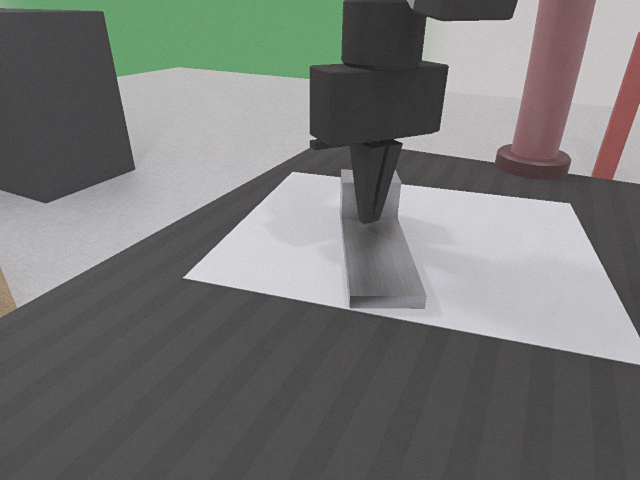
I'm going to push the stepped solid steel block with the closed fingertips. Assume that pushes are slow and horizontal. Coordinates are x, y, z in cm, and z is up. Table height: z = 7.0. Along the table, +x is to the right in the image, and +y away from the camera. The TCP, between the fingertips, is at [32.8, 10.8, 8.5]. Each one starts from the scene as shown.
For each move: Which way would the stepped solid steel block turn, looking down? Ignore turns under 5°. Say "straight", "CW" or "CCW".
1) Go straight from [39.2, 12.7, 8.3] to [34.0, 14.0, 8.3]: CCW
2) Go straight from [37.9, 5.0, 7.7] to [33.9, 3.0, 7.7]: CW
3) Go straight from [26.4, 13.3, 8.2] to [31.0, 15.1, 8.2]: CW
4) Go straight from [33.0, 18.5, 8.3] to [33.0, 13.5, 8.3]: straight
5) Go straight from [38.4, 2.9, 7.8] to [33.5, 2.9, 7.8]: CW
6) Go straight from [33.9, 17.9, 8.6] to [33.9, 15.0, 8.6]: straight
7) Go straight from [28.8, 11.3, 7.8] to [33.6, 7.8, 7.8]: CCW
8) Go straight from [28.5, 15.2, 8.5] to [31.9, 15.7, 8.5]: CW
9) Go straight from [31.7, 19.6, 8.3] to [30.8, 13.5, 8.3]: CCW
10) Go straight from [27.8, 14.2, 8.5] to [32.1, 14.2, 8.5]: CW
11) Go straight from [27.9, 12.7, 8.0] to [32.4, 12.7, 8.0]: CW
